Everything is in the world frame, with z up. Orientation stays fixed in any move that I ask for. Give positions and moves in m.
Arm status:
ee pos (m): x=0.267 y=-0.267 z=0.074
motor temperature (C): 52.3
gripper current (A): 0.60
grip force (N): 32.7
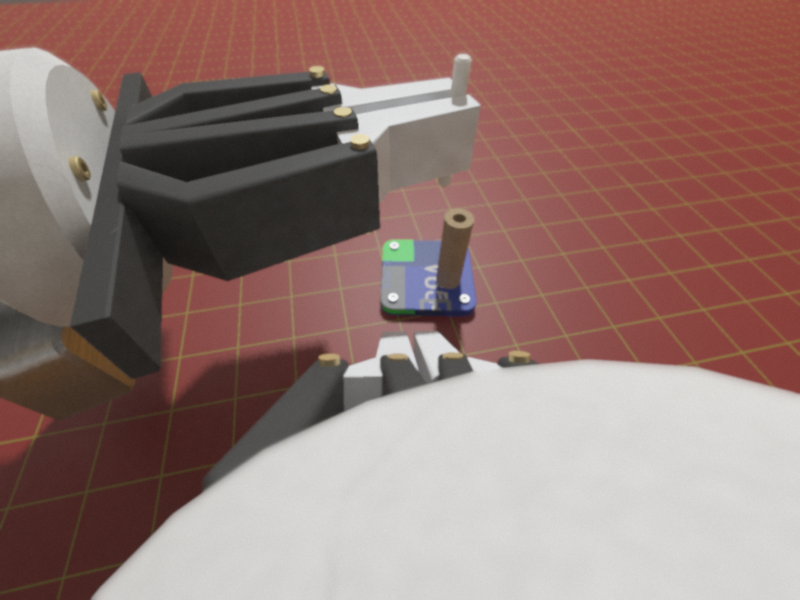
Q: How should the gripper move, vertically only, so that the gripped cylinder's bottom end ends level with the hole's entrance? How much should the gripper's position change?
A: x=0.000 y=0.000 z=-0.011

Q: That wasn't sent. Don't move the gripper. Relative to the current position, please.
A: x=0.000 y=0.000 z=0.000
